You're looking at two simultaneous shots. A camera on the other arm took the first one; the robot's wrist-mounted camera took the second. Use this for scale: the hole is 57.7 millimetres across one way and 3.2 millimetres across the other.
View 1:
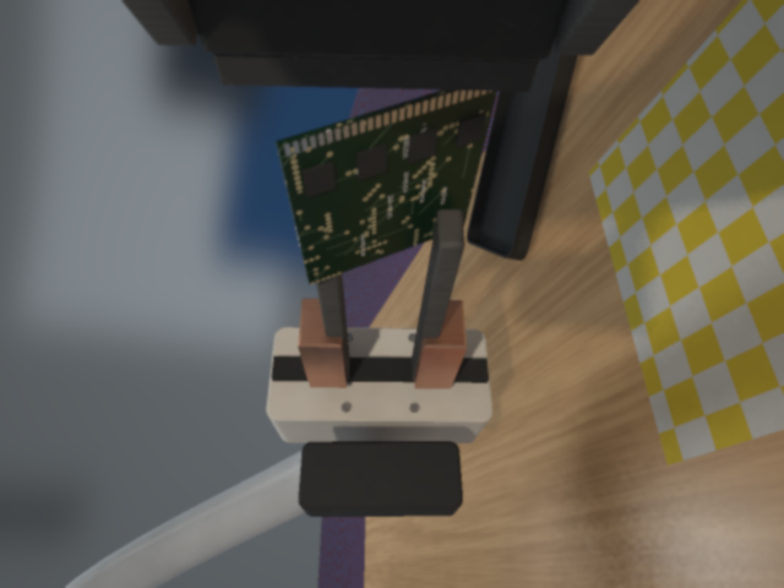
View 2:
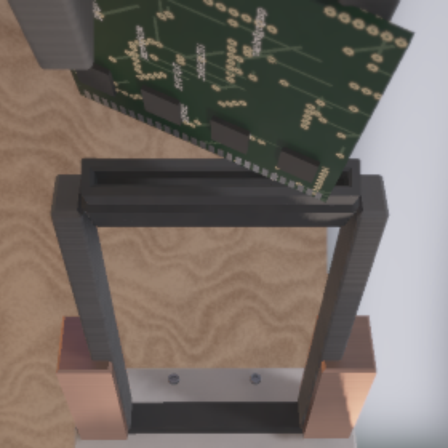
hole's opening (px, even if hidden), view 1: (377, 74)
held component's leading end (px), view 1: (393, 106)
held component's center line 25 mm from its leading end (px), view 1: (390, 179)
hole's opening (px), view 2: (221, 177)
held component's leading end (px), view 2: (204, 145)
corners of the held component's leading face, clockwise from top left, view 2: (87, 90), (325, 194), (321, 201), (84, 97)
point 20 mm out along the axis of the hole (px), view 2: (223, 144)
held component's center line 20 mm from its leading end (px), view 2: (202, 103)
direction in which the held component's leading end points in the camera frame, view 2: [-0.01, 0.04, 1.00]
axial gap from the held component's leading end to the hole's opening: 1.1 cm
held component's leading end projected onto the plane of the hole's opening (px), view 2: (204, 163)
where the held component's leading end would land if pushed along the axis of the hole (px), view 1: (395, 65)
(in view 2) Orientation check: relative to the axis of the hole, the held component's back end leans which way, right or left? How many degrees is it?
1° left
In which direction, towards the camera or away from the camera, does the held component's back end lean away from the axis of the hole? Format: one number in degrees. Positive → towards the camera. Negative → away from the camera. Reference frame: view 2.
-1
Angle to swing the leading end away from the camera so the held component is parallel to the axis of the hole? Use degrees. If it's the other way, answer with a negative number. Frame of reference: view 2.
1
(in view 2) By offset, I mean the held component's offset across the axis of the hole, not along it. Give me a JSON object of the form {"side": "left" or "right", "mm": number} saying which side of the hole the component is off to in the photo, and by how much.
{"side": "left", "mm": 4}
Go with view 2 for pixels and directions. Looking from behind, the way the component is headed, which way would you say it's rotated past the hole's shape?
Clockwise.
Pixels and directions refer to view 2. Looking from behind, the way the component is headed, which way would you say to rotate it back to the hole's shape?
Counterclockwise.
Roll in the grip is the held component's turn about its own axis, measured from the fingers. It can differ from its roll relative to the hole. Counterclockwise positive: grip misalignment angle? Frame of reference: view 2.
-24°
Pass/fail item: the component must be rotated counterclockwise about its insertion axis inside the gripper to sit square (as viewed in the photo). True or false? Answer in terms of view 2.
True
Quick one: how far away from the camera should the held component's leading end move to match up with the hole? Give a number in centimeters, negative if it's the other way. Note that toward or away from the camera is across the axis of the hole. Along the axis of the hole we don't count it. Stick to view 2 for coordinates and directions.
-0.3
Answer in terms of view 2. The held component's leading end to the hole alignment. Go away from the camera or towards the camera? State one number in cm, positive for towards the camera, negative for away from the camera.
0.3
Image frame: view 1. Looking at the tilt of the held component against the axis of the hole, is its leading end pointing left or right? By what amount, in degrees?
1° left
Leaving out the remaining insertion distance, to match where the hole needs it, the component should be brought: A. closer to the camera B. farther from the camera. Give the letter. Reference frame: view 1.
A
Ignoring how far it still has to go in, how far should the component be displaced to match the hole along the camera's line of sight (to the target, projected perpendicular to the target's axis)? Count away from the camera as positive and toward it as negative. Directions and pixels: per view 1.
-3 mm
